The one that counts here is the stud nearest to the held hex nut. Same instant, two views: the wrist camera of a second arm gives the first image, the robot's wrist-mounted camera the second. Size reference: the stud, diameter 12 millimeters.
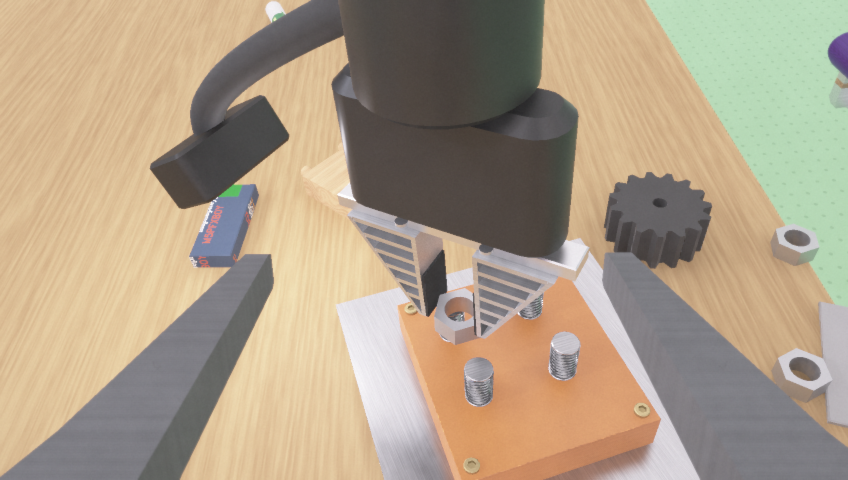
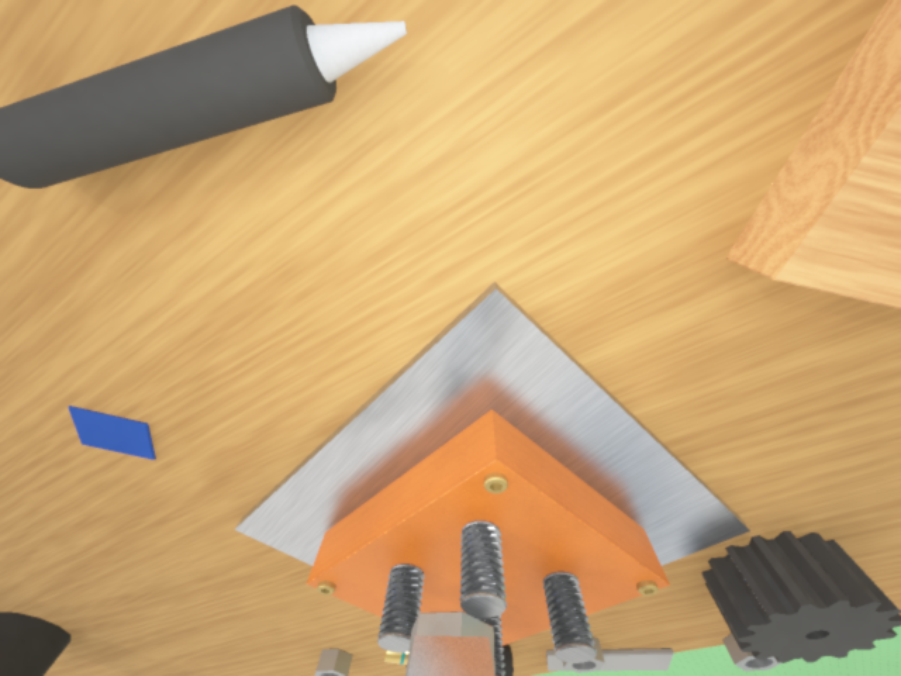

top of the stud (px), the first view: (450, 305)
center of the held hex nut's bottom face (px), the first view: (460, 323)
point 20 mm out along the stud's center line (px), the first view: (448, 273)
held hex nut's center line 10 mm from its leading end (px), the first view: (459, 309)
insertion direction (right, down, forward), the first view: [0.06, 0.71, 0.70]
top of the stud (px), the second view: (483, 607)
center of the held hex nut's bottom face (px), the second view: (451, 627)
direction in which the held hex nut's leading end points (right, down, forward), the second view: [0.08, -0.53, 0.85]
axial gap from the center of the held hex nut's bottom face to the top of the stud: 1.1 mm
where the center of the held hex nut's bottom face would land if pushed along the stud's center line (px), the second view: (451, 621)
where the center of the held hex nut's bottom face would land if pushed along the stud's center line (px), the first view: (460, 325)

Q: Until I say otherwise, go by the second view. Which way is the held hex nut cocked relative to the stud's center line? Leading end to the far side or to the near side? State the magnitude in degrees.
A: 2° to the near side

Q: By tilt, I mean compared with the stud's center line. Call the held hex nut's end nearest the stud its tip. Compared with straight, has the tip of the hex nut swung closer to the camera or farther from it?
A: closer

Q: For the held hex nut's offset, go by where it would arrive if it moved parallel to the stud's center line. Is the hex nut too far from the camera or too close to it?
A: Too far from the camera, by 8.6 mm.

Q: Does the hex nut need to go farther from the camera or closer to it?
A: Closer to the camera, by 8.6 mm.

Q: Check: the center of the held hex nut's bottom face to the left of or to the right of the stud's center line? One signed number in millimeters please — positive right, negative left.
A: -8.0

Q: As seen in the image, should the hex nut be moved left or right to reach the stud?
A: Right
